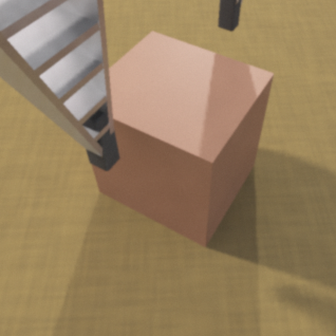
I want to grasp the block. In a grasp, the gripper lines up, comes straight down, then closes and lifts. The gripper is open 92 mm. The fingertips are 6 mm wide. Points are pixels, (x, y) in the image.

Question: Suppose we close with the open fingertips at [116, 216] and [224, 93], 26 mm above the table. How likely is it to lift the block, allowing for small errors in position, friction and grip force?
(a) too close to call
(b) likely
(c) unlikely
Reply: b
